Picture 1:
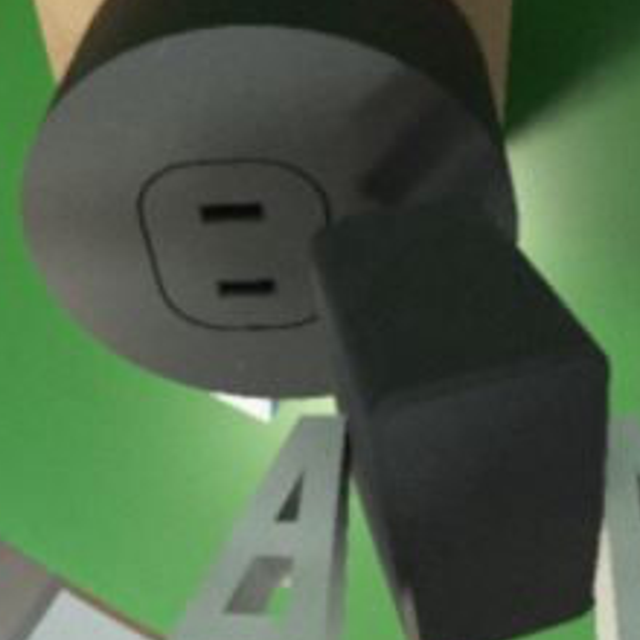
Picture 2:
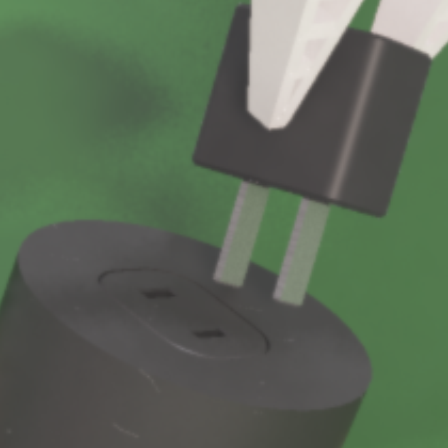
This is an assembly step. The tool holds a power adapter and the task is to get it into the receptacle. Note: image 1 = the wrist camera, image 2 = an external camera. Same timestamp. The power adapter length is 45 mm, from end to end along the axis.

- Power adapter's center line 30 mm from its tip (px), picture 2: (308, 118)
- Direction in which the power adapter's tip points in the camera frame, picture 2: [-0.28, 0.95, 0.12]
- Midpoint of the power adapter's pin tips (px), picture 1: (372, 263)
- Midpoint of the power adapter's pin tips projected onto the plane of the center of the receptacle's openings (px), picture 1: (372, 248)

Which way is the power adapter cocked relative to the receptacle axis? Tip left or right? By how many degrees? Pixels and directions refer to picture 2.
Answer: Right, 5°

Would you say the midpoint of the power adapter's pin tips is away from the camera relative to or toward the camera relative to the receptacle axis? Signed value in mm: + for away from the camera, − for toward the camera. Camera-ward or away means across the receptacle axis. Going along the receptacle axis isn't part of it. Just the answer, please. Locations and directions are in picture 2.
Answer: +13

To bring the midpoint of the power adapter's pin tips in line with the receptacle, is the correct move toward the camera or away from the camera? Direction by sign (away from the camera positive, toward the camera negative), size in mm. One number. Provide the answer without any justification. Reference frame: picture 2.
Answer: -13

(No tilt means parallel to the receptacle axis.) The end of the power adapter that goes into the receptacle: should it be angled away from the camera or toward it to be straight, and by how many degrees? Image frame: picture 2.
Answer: Away from the camera, 20°

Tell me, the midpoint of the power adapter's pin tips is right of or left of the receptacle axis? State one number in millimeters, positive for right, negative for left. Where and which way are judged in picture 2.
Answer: +10

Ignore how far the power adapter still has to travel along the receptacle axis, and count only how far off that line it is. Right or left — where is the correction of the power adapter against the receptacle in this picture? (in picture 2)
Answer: Left
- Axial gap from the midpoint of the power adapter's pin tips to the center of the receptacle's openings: 3 mm
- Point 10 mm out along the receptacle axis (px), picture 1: (232, 314)
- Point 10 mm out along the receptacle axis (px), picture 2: (205, 258)

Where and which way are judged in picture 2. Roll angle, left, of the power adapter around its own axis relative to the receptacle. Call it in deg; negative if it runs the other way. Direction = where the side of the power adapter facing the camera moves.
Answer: -3
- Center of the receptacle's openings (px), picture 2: (184, 312)

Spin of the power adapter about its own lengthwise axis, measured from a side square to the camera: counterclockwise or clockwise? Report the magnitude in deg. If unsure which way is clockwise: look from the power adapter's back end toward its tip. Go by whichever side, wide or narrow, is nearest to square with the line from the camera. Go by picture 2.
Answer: Clockwise, 35°
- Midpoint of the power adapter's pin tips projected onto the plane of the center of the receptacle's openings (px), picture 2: (251, 307)
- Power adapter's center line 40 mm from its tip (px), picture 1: (483, 490)
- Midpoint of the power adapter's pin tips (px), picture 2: (256, 294)
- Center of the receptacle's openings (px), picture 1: (240, 252)
